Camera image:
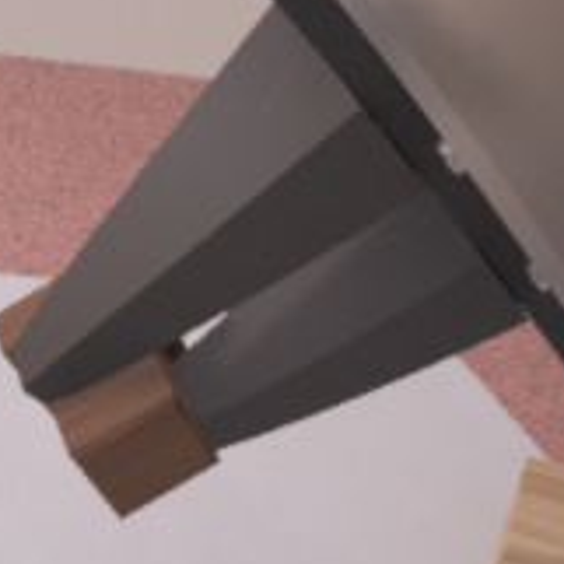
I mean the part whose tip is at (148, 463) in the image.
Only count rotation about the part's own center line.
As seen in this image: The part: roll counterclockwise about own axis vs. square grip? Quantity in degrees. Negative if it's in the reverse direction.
-12.5
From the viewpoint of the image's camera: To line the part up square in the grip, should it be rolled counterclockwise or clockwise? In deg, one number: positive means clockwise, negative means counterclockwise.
-12.5
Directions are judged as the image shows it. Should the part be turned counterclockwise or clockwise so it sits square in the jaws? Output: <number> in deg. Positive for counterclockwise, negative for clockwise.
+12.5
